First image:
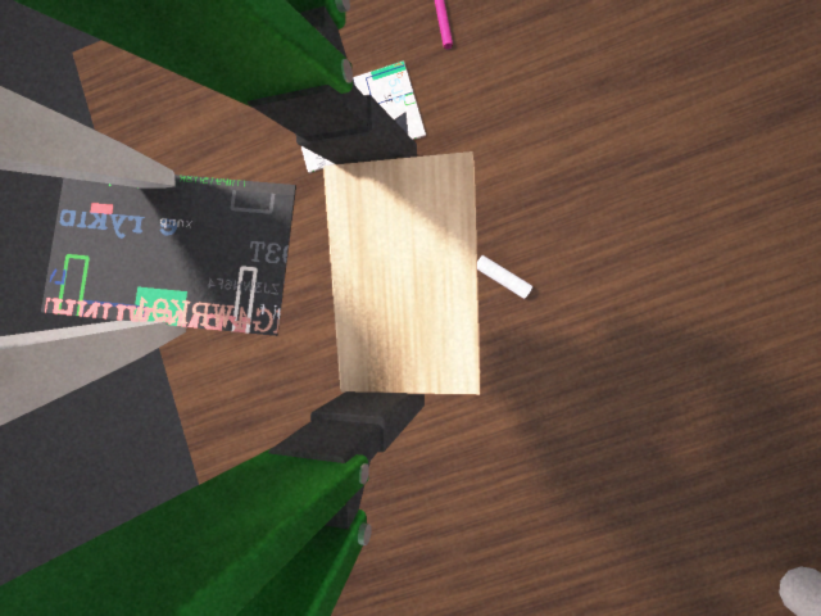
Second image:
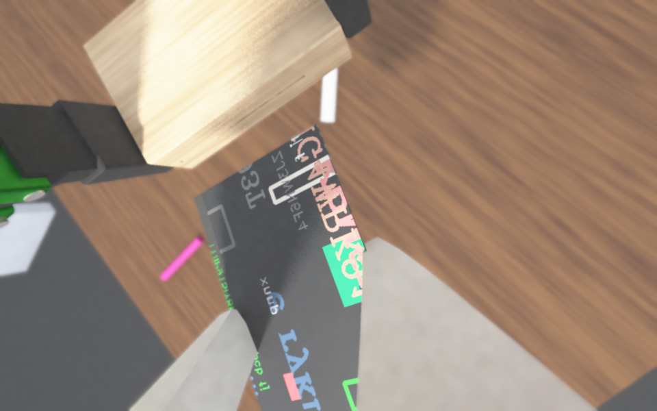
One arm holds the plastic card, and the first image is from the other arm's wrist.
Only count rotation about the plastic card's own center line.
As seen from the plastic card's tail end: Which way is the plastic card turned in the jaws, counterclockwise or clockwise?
counterclockwise
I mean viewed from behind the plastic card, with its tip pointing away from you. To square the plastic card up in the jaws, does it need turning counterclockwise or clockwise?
clockwise
